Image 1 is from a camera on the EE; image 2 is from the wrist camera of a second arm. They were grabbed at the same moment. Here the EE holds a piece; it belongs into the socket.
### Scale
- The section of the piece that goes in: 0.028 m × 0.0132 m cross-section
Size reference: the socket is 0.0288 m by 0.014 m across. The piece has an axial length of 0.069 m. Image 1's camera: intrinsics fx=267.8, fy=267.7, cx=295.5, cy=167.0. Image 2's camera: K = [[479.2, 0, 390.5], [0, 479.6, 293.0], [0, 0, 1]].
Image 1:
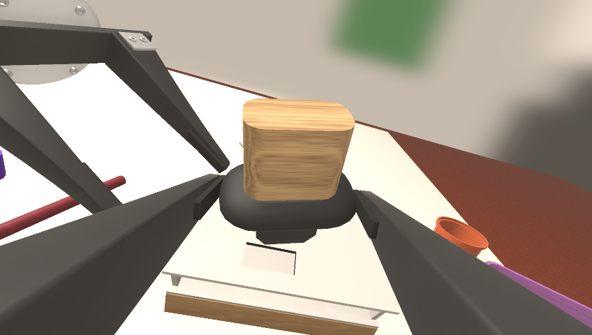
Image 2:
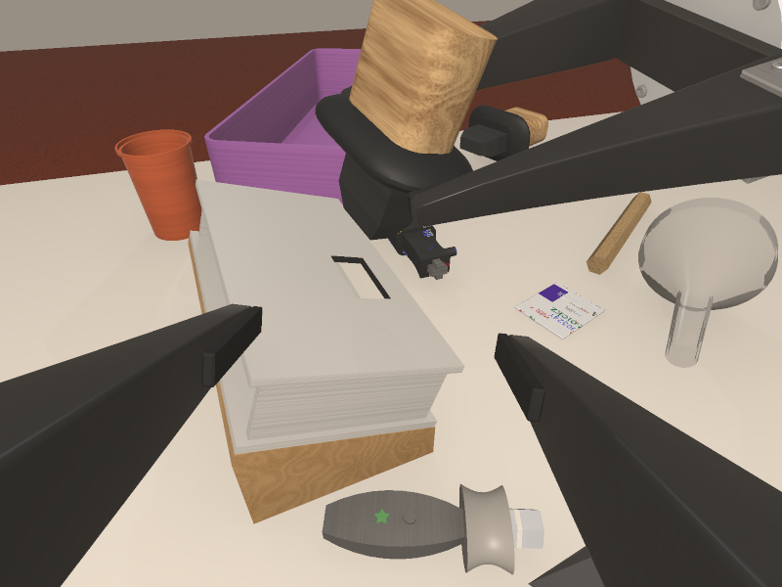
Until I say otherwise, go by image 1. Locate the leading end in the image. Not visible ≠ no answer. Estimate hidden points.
[283, 236]
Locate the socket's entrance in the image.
[270, 258]
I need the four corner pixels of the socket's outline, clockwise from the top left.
[246, 241], [296, 251], [294, 275], [241, 265]
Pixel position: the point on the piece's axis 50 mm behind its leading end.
[293, 156]
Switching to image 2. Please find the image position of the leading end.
[367, 222]
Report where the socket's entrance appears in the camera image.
[359, 276]
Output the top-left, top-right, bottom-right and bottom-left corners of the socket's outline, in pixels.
[330, 255], [362, 257], [391, 299], [356, 298]
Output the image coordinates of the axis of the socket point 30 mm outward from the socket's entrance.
[383, 202]
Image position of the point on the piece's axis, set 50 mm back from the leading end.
[413, 80]
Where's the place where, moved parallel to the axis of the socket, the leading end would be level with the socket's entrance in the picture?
[351, 272]
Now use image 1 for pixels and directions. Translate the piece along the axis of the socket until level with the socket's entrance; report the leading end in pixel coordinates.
[275, 255]
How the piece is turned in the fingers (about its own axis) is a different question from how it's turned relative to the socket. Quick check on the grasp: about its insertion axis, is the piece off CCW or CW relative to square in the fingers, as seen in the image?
CCW
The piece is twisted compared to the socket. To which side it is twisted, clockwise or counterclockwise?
Counterclockwise
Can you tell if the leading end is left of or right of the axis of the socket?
right
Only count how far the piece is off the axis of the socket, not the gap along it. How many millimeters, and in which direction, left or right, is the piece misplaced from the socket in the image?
2.4 mm, right
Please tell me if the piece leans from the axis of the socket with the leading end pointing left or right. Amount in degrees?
right, 9 degrees
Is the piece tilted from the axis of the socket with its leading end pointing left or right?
right
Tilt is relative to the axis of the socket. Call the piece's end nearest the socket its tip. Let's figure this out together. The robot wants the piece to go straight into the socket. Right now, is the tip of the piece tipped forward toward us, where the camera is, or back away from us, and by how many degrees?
Forward toward us, 2 degrees.
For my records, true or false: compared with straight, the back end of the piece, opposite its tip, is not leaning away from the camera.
False
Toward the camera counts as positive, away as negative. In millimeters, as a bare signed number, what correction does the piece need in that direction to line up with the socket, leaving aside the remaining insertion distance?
2.7
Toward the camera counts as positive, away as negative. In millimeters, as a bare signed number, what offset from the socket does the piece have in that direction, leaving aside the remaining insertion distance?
-2.7
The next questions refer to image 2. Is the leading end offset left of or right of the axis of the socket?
left
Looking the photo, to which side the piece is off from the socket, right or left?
Left
